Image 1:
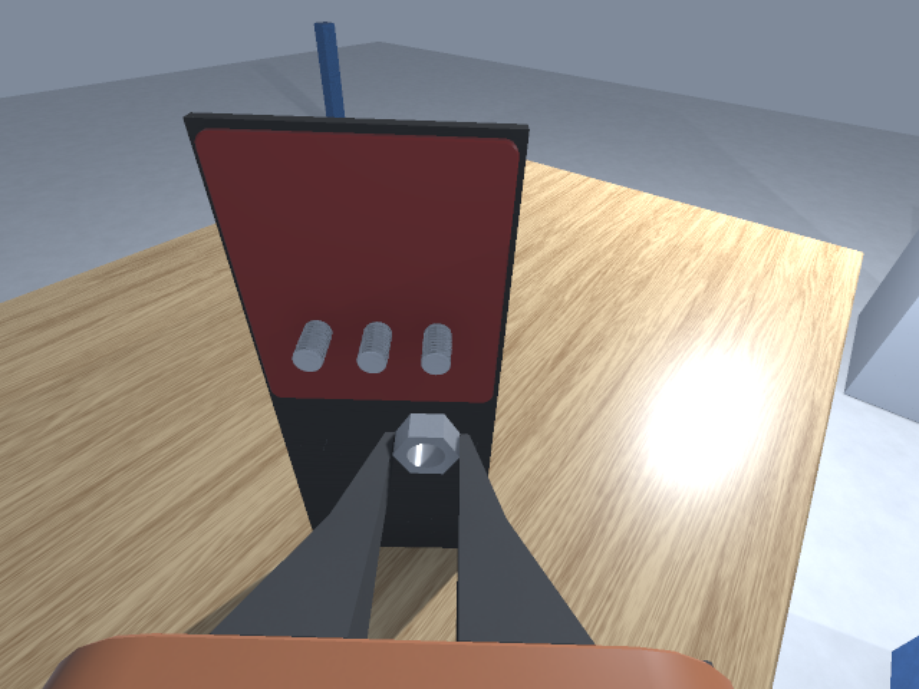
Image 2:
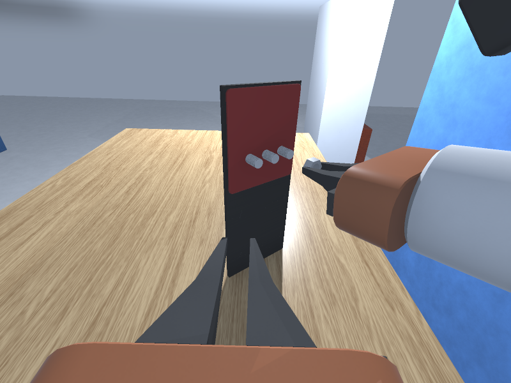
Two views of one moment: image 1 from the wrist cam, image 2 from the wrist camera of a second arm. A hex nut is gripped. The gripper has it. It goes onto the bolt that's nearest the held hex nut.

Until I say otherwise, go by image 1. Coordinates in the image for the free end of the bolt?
(435, 364)
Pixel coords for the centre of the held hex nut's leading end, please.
(428, 431)
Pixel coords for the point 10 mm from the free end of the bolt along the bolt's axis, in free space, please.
(434, 386)
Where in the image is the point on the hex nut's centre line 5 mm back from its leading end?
(426, 445)
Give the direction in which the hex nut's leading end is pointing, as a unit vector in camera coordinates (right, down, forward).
[0.01, -0.64, 0.77]
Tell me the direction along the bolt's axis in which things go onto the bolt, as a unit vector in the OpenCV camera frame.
[0.00, -0.64, 0.77]
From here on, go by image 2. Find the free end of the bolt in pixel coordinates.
(290, 154)
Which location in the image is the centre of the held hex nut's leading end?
(308, 165)
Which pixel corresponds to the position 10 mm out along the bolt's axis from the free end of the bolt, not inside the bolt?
(297, 158)
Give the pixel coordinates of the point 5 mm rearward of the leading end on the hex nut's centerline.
(312, 167)
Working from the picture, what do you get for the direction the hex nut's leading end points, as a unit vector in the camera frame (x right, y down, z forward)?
[-0.59, -0.42, 0.68]
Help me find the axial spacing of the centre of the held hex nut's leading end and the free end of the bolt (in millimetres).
26.6 mm
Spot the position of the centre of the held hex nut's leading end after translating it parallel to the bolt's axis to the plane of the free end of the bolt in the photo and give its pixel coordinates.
(289, 156)
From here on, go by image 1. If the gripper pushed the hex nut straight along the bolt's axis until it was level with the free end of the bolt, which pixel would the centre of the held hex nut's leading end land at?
(432, 368)
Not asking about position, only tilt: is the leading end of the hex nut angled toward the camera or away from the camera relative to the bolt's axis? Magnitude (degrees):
Toward, 0.1°
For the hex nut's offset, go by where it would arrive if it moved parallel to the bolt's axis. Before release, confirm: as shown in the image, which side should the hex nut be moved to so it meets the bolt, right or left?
Right
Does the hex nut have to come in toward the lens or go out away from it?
in
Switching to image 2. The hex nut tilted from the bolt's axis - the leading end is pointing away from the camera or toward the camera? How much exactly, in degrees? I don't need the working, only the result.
Away, 0.5°
